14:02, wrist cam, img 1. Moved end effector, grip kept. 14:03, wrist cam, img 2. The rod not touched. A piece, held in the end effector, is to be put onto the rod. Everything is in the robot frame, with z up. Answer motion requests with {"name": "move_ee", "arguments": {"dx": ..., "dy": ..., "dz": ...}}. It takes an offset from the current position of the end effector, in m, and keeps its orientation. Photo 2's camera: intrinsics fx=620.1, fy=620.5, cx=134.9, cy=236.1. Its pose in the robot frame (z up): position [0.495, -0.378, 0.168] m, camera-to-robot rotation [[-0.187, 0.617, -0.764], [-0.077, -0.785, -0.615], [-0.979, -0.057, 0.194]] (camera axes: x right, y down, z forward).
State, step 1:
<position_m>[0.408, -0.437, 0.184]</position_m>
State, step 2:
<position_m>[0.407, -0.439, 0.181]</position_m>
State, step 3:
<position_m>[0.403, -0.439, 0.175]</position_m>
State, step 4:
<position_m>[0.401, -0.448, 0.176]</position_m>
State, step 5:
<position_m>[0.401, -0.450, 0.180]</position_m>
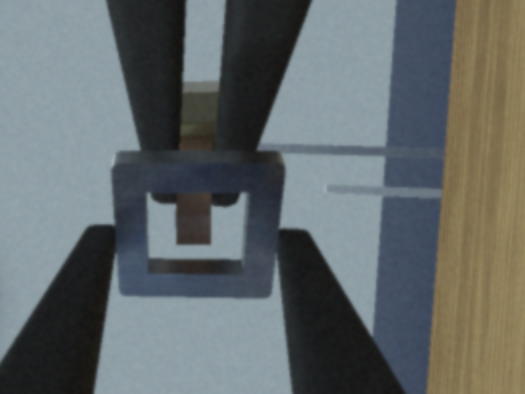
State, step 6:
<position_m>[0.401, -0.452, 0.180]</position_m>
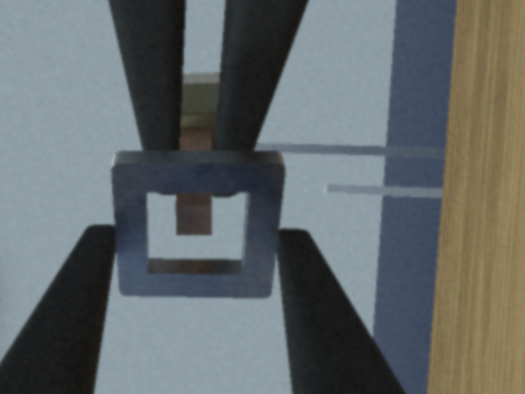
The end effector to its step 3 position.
{"name": "move_ee", "arguments": {"dx": 0.002, "dy": 0.013, "dz": -0.005}}
